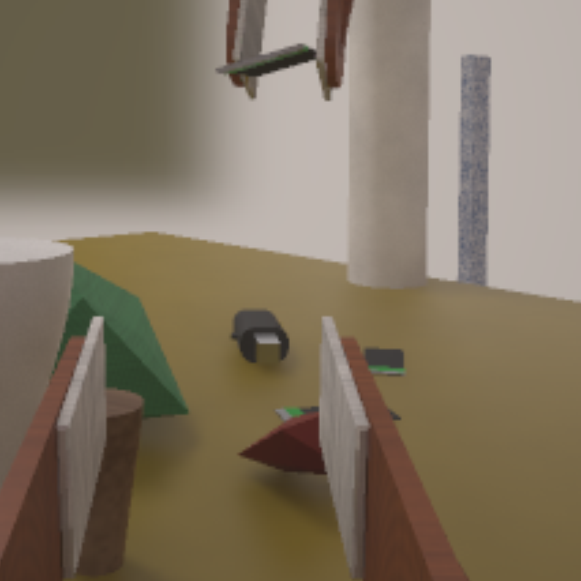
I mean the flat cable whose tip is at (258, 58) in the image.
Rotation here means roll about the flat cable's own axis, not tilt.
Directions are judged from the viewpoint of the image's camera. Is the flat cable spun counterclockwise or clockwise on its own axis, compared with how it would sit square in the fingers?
Counterclockwise

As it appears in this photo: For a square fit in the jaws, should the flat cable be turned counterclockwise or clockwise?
Clockwise

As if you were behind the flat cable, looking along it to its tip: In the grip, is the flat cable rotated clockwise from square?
Yes
